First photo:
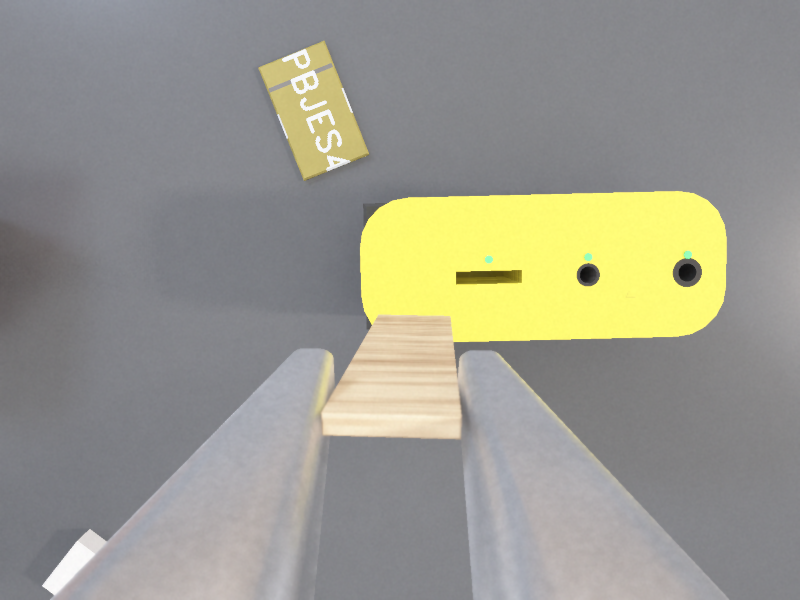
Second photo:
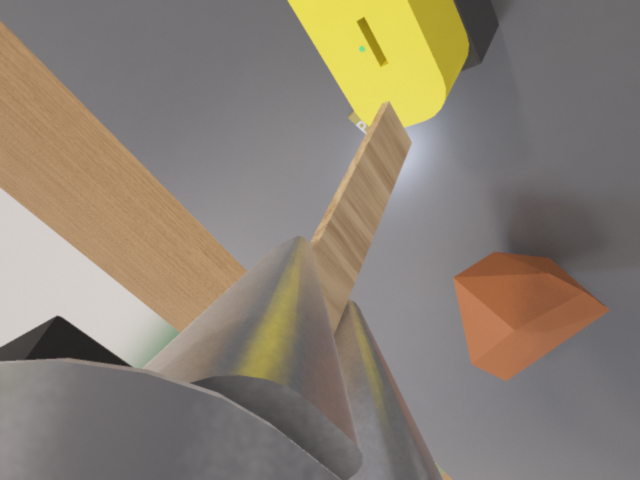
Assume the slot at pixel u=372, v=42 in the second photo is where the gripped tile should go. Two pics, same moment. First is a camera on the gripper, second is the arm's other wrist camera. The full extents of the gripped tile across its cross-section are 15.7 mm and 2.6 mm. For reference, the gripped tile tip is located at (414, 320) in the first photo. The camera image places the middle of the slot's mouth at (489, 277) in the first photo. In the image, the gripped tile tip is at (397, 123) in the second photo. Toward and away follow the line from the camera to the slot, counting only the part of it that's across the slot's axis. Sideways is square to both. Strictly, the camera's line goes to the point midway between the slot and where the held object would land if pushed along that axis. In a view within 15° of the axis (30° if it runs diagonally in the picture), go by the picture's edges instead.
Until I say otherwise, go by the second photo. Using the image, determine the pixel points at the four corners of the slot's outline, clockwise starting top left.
(356, 21), (364, 16), (388, 63), (380, 67)

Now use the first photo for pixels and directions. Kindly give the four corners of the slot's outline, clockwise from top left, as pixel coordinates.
(456, 271), (521, 269), (521, 283), (456, 284)

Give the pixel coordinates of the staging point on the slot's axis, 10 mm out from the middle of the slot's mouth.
(494, 279)

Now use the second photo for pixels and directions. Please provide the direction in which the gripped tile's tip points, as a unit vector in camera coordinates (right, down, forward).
[0.38, -0.76, 0.53]

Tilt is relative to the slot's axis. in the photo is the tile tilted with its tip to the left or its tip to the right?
left

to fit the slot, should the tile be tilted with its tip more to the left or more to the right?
right

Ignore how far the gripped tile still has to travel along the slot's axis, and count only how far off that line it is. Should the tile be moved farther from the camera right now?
No

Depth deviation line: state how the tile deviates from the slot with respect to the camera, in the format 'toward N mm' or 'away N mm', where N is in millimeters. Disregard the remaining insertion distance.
away 2.1 mm

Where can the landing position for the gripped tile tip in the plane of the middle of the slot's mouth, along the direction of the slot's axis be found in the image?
(419, 86)

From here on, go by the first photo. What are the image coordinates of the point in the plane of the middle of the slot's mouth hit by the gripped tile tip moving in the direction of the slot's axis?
(412, 310)

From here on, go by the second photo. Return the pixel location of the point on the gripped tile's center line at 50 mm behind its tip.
(339, 249)

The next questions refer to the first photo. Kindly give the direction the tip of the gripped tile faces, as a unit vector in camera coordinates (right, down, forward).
[0.06, -0.13, 0.99]

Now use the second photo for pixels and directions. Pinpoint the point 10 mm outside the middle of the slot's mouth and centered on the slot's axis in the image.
(361, 57)

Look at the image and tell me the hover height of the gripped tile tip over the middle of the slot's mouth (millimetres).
22.1 mm

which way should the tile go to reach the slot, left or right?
left

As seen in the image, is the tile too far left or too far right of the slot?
Too far right

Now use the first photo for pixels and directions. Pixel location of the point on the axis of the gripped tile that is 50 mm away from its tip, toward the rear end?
(402, 375)

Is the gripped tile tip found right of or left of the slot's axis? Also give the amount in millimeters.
left, 19.1 mm

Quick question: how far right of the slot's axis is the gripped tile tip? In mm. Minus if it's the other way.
-19.1
